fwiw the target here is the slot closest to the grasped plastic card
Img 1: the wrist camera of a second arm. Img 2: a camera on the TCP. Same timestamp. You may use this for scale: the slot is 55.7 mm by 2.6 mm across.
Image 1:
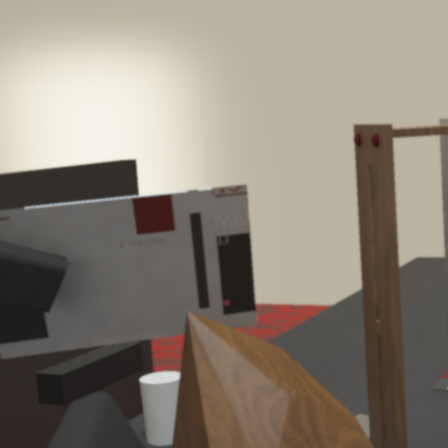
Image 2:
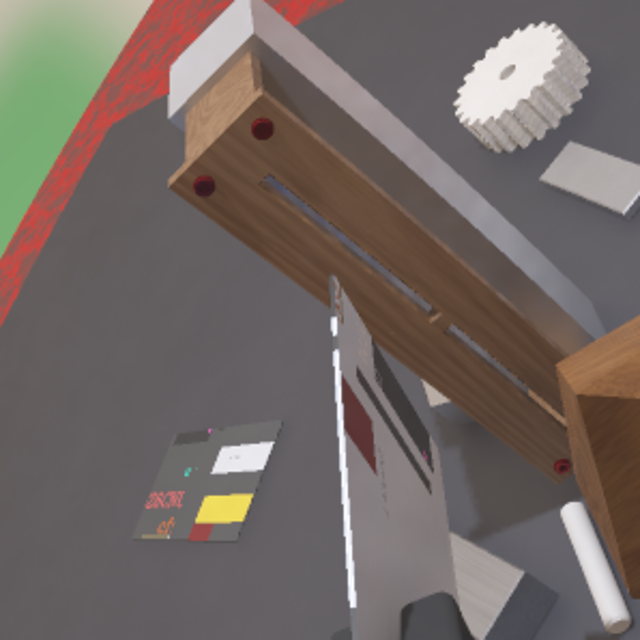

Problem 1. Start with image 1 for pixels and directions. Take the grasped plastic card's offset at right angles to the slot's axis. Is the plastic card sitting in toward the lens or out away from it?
in
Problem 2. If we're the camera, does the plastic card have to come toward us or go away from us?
away from us
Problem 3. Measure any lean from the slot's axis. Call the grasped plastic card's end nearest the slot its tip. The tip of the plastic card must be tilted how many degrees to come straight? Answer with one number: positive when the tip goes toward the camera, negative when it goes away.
-8°
